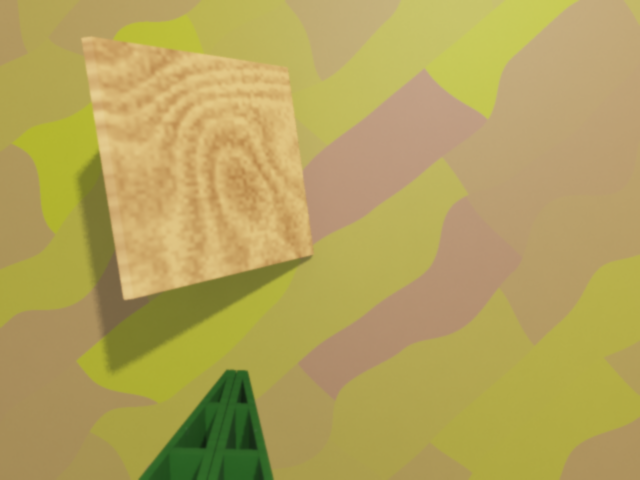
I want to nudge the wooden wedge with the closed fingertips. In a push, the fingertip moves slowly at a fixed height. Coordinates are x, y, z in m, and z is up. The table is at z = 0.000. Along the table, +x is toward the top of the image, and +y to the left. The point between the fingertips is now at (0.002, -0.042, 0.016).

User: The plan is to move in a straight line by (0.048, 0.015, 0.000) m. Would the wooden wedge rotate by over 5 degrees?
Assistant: Yes

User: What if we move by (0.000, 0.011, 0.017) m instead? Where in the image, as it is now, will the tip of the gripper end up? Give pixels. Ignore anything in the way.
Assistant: (181, 420)
